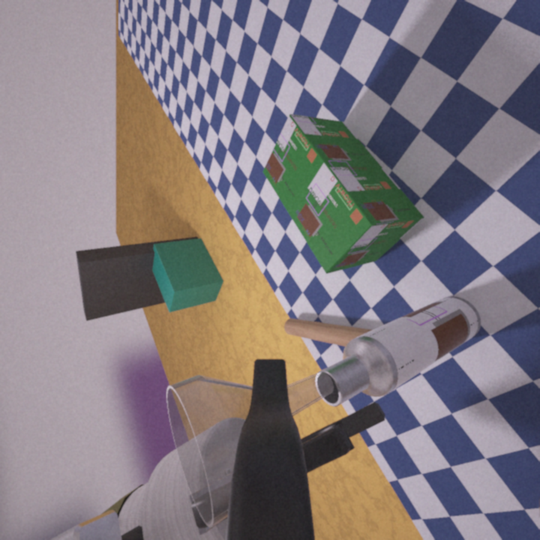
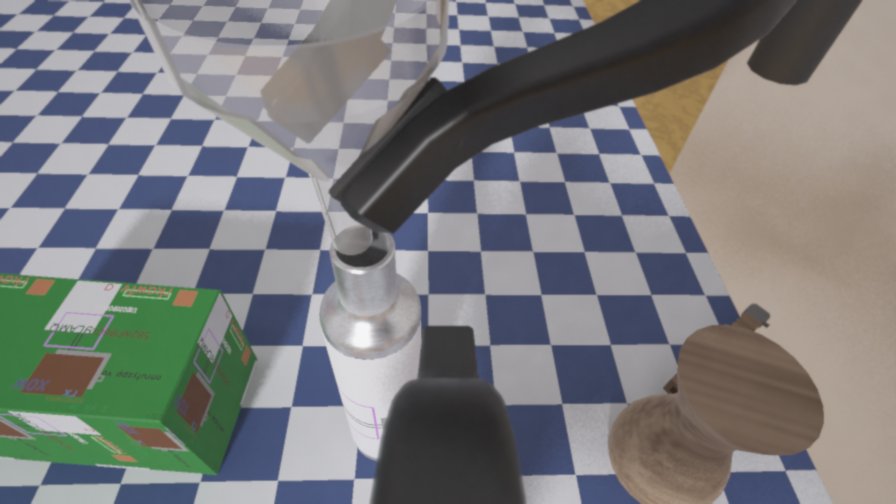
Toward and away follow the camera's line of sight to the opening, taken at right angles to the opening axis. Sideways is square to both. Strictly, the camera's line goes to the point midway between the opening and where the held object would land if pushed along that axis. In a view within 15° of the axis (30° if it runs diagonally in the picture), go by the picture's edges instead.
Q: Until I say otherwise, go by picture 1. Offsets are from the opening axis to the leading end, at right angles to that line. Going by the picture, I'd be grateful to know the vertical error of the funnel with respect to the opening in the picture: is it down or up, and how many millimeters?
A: Up, 3 mm
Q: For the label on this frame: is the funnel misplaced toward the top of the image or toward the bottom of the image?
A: Top
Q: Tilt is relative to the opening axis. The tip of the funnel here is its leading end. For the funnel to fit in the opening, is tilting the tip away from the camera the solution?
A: Yes
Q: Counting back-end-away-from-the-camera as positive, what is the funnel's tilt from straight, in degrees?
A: 3.0 degrees
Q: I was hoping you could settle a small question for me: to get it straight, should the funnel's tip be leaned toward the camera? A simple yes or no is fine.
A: No
